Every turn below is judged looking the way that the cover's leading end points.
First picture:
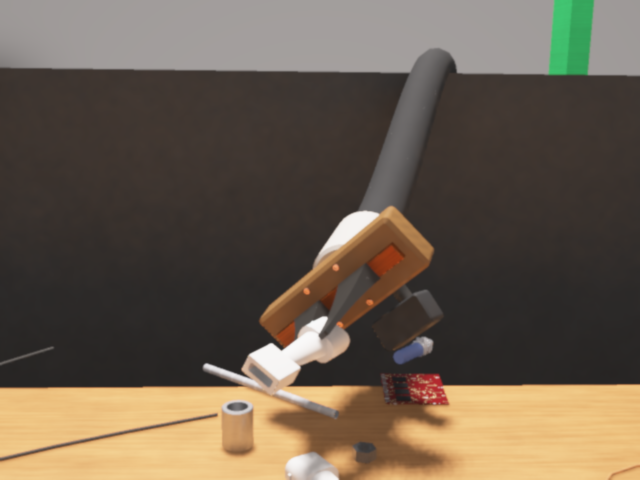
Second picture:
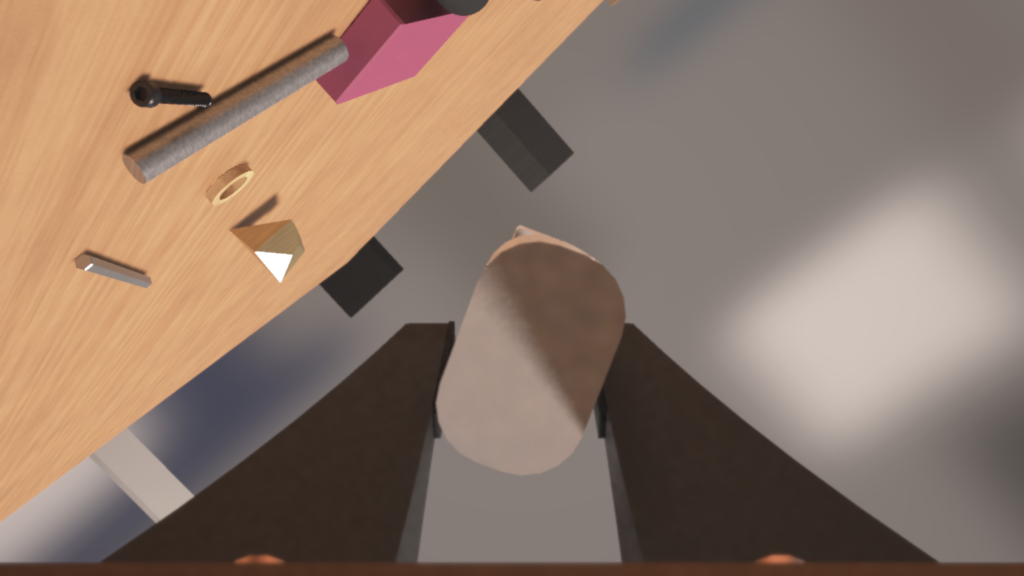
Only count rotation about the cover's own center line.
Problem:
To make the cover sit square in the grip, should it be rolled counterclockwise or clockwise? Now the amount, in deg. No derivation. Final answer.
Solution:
Counterclockwise, 20°
